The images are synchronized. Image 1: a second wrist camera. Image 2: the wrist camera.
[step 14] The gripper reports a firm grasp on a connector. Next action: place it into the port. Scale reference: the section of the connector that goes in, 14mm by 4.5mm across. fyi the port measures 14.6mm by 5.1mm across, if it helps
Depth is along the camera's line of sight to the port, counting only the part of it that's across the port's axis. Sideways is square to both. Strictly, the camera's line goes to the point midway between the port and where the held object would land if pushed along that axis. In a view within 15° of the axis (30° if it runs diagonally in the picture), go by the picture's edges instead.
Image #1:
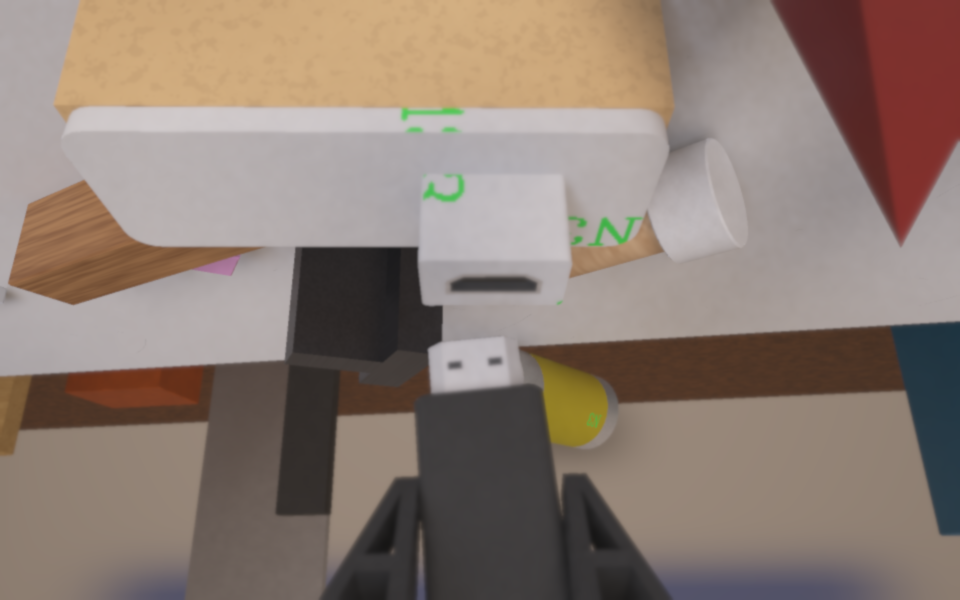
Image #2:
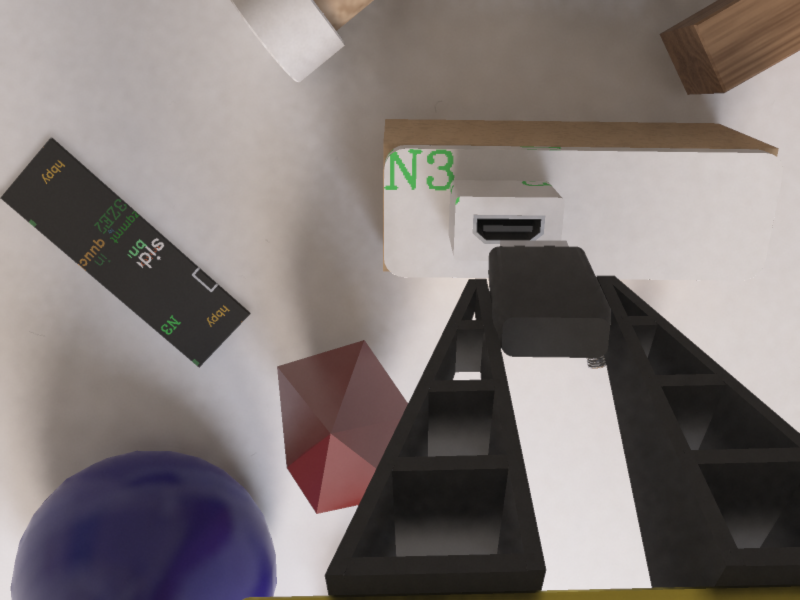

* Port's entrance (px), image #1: [493, 284]
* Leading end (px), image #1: [472, 344]
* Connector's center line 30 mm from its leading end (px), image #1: [493, 541]
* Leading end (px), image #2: [532, 250]
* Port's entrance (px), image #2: [508, 229]
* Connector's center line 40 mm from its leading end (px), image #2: [552, 326]
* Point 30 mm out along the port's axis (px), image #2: [530, 273]
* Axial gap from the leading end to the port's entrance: 11.6 mm
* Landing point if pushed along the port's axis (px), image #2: [523, 234]
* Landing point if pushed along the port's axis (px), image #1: [472, 280]
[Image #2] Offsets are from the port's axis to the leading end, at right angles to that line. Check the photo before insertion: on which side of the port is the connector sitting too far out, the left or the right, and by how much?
The right, 2.5 mm
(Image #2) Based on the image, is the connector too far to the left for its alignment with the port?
No
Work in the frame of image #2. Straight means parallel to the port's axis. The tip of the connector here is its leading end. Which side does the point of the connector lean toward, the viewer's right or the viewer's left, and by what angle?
The viewer's right, 5°
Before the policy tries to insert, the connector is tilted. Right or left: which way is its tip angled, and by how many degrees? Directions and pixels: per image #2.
Right, 5 degrees
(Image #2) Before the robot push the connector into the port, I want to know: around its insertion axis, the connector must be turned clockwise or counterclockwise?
Clockwise
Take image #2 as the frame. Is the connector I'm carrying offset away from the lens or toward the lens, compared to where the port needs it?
It's offset away from the lens.
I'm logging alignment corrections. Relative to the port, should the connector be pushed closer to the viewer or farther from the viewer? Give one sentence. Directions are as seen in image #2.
It should be pushed closer to the viewer.
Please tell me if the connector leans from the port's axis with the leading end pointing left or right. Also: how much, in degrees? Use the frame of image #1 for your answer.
Left, 5°
